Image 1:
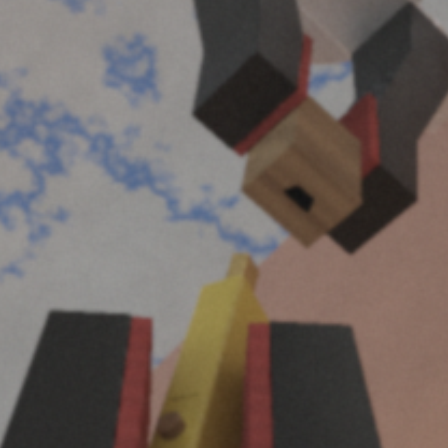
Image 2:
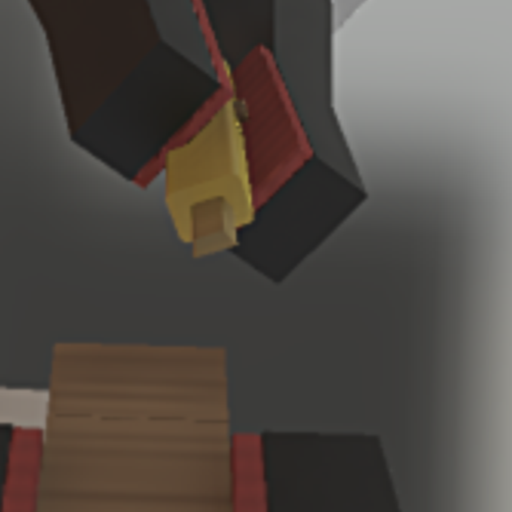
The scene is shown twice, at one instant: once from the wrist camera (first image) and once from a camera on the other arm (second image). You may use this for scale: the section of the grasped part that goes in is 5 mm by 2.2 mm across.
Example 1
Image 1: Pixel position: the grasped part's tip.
(247, 264)
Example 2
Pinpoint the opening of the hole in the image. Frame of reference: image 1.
(300, 197)
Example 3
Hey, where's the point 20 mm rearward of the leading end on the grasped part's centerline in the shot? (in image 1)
(219, 362)
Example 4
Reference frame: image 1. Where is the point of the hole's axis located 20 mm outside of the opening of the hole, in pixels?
(294, 261)
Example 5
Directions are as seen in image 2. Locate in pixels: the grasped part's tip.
(212, 243)
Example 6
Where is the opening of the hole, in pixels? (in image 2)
(138, 400)
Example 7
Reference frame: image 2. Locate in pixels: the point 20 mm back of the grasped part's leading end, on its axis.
(207, 171)
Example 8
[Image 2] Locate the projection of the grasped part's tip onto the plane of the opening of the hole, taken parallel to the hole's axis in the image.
(219, 411)
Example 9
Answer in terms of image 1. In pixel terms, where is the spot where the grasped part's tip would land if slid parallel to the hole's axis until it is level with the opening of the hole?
(263, 171)
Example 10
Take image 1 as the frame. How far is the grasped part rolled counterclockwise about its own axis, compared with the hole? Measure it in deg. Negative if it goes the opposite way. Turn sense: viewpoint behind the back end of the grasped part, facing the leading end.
-21
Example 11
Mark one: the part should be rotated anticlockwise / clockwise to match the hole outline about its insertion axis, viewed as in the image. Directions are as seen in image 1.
anticlockwise
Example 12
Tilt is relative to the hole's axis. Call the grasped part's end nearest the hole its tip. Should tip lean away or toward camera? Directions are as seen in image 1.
away
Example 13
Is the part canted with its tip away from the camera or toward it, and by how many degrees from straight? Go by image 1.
Tip toward the camera, 6°
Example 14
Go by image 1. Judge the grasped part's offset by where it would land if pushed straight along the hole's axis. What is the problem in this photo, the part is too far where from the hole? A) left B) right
A
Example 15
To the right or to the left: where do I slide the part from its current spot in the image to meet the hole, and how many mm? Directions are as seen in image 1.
To the right, 6.5 mm
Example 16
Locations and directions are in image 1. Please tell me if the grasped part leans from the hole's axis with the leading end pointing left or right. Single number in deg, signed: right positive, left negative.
4
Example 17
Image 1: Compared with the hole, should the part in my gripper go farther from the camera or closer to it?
It should go farther from the camera.
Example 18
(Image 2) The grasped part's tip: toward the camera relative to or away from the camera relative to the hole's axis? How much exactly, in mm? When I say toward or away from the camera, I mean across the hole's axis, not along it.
away, 1.3 mm
